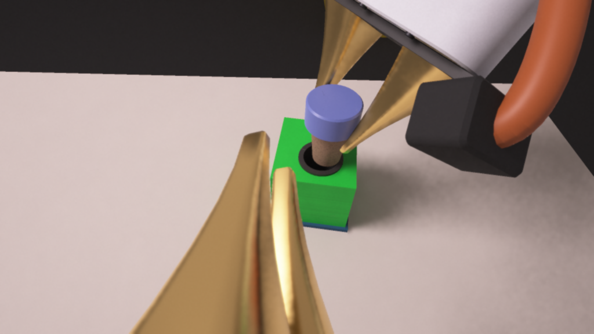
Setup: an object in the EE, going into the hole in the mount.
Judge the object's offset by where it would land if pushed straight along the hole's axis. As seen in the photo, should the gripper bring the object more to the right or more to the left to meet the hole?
It should bring it more to the left.

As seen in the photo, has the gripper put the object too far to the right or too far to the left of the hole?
It has put it too far to the right.

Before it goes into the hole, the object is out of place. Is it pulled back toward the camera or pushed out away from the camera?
Pushed out

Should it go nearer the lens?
Yes

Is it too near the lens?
No
